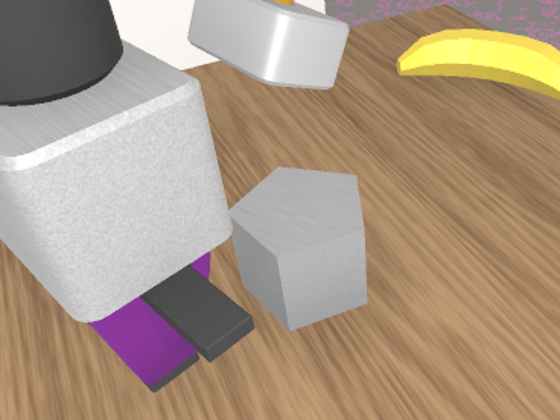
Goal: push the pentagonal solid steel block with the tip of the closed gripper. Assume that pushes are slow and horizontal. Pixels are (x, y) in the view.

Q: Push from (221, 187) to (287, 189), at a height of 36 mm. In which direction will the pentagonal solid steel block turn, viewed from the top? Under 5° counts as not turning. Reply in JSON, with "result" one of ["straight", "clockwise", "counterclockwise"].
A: {"result": "clockwise"}

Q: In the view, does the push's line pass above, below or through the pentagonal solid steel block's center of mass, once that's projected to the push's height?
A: Above it

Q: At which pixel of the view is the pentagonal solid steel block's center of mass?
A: (305, 244)
